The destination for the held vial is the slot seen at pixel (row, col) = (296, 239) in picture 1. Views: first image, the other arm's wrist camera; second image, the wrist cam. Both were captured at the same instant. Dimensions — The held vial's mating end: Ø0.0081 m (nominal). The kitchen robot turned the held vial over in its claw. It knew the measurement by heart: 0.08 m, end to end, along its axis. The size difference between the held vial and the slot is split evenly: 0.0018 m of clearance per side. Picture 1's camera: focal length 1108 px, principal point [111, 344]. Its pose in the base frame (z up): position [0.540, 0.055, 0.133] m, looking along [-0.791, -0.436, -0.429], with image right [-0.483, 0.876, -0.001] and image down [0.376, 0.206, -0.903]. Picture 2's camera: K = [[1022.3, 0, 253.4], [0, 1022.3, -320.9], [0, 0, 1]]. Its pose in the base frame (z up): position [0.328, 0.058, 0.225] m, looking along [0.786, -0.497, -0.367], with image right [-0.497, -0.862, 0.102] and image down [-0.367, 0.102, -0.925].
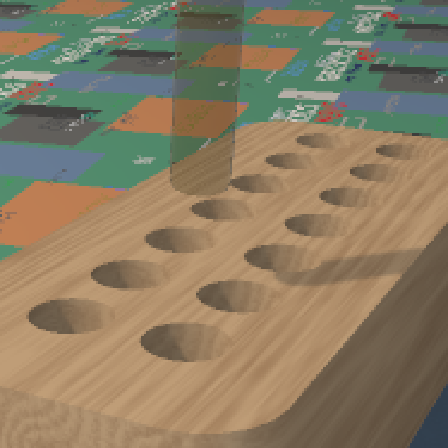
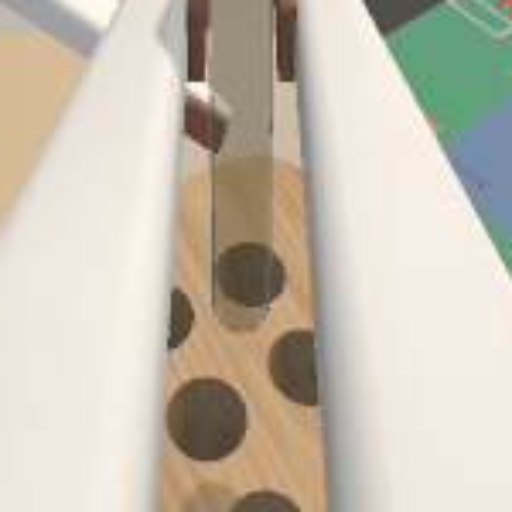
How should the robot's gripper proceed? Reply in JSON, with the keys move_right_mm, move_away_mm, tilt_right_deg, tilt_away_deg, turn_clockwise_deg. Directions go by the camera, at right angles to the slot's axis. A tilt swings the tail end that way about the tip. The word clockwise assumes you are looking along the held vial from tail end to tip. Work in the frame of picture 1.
{"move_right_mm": 5.9, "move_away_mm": 0.4, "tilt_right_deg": -2, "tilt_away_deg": 6, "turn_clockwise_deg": 0}
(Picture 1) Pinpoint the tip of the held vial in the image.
[199, 185]
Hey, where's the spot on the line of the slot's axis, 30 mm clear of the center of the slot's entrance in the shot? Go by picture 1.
[250, 78]
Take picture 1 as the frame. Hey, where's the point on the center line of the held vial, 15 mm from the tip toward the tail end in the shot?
[206, 74]
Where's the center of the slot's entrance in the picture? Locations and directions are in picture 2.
[206, 417]
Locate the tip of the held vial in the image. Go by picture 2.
[241, 309]
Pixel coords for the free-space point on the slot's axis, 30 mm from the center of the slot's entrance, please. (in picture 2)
[226, 267]
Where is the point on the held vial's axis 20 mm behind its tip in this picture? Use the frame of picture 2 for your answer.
[241, 199]
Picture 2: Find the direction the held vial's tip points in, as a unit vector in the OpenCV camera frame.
[0.00, 0.94, 0.33]
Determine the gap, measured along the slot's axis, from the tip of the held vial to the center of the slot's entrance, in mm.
15.8
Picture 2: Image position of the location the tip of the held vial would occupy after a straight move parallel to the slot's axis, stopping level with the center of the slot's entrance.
[230, 384]
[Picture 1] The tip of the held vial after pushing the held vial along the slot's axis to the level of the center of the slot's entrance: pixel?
[196, 295]
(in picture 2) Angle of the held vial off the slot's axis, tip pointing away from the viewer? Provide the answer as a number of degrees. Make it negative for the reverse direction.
-2
